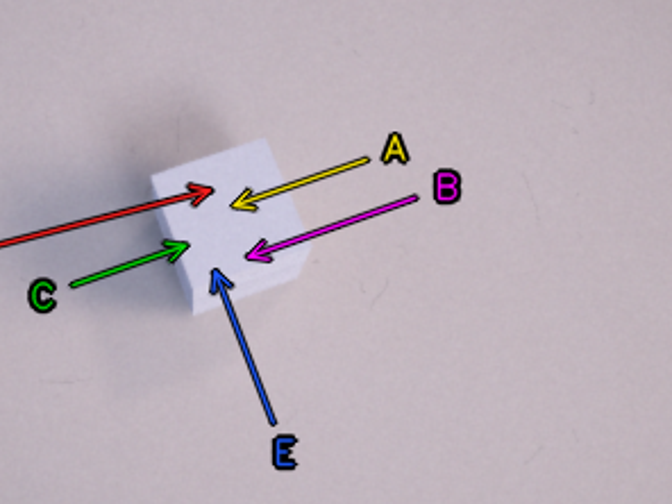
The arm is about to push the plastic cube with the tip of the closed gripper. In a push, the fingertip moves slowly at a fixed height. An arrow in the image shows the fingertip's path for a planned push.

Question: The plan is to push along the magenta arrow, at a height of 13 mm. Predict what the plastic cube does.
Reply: It slides, and turns clockwise by about 50° (seen from above).
